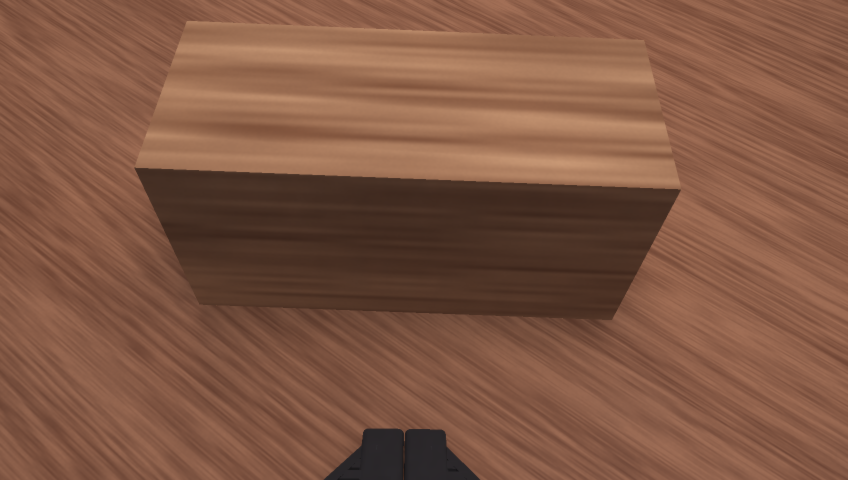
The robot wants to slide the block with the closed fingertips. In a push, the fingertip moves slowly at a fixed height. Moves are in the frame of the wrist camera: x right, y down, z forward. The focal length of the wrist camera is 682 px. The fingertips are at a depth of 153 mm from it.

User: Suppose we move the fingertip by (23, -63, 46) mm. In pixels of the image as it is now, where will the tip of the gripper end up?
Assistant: (488, 188)

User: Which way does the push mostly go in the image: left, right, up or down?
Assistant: up

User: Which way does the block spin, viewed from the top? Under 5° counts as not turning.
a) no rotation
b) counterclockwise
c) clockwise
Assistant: b
